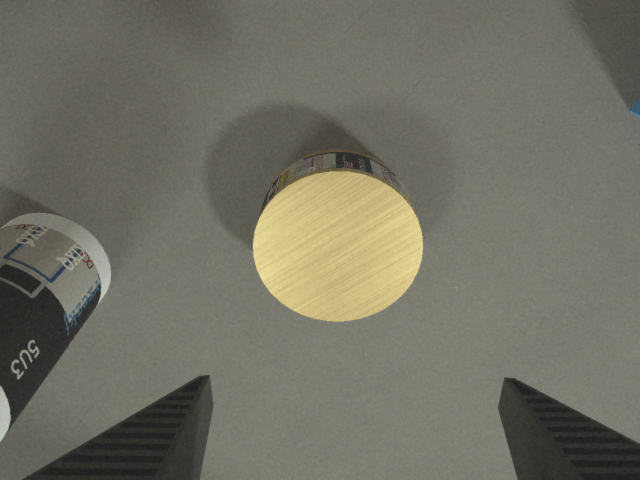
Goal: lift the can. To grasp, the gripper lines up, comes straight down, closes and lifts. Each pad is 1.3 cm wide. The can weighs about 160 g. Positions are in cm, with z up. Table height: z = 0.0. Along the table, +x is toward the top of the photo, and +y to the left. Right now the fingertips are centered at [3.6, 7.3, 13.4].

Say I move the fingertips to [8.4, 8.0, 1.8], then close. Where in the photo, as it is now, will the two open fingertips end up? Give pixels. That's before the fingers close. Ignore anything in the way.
[235, 145] and [429, 146]

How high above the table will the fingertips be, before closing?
1.8 cm

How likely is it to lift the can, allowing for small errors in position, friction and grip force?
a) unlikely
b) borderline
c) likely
a

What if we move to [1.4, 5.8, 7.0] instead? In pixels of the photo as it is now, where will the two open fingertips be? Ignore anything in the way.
[276, 328] and [481, 329]

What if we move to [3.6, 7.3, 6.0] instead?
[244, 274] and [451, 275]

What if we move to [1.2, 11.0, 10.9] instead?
[134, 391] and [374, 393]
